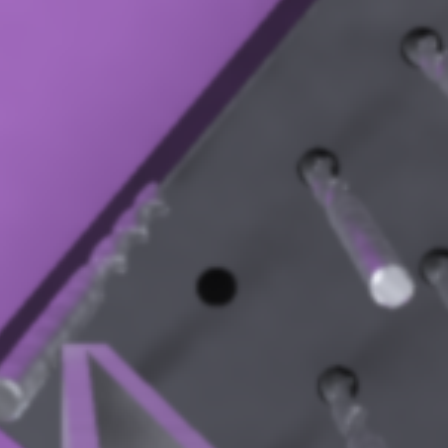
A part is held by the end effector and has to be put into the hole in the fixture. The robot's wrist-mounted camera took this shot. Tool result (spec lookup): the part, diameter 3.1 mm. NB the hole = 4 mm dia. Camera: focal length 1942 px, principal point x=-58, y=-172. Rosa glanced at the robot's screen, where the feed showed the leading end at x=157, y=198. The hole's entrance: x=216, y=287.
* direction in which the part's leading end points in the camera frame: [0.33, -0.11, 0.94]
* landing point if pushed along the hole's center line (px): x=155, y=191
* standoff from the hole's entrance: 2 mm
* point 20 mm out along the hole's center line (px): x=240, y=360
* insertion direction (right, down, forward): [0.04, -0.07, 1.00]
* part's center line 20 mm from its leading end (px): x=103, y=268
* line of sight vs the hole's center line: 18°
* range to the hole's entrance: 19.0 cm
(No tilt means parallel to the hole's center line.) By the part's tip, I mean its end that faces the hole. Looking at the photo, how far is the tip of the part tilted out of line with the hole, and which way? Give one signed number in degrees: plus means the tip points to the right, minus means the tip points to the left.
17°
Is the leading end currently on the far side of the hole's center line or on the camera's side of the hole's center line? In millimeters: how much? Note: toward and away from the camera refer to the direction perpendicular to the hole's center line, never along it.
10 mm to the camera's side
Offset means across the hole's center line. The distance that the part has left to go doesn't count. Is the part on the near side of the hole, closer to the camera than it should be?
Yes
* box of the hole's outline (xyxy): [195, 266, 237, 307]
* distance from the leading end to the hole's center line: 11 mm
